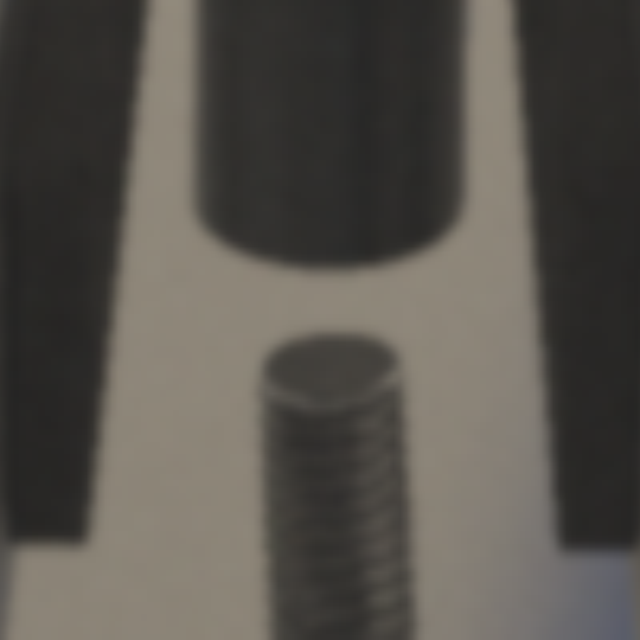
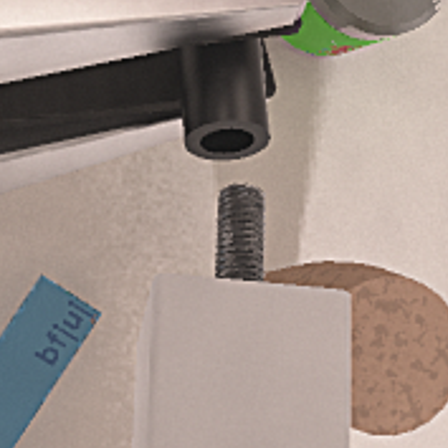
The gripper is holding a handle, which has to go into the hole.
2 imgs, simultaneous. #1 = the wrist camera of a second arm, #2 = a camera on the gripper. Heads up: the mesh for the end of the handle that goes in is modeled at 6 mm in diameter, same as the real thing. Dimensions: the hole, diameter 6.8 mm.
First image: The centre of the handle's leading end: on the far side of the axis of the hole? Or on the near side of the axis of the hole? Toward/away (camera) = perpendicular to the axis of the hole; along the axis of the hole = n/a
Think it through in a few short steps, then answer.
The first image: tip at x=329, y=363, hole at x=327, y=195
The second image: tip at x=241, y=194, hole at x=227, y=141
Let g be the gap along the axis, d the offset away from the first image's camera, and s the offset to the right in the first image
s ≈ 0.2 mm
In the first image it looks 5.9 mm out along the axis: 0.88 g - 0.47 d = 5.9
In the second image it looks 1.2 mm across the axis (right is positive): 0.98 d + 0.2 s = 1.2
Solving: g = 7.3 mm, d = 1.2 mm
Answer: Far side
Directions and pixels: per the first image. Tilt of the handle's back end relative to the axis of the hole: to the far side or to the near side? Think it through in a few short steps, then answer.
Tip at x=329, y=363
10 mm back along its center line: x=342, y=628
If it were straight, that would be at x=326, y=610
The difference has a component of 19.7 px to the near side
At about 16.98 px/mm, that's 19.7 / 16.98 = 1.2 mm
Its back end leans asin(1.2 / 10) = 7° that way, so its tip points to the far side
Answer: Near side
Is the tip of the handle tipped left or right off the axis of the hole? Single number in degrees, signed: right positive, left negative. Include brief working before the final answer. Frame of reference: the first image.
Tip at x=329, y=363
10 mm back along its center line: x=342, y=628
If it were straight, that would be at x=326, y=610
The difference has a component of 16.3 px right
At about 25.35 px/mm, that's 16.3 / 25.35 = 0.6 mm
Its back end leans asin(0.6 / 10) = 3° that way, so its tip points left
Answer: -3
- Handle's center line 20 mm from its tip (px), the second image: x=237, y=346
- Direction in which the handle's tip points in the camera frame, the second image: [0.02, -0.90, 0.44]
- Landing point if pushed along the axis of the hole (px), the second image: x=237, y=140
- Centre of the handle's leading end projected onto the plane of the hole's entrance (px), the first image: x=332, y=179
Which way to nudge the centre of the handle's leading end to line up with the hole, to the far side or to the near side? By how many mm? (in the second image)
0.1 mm to the near side
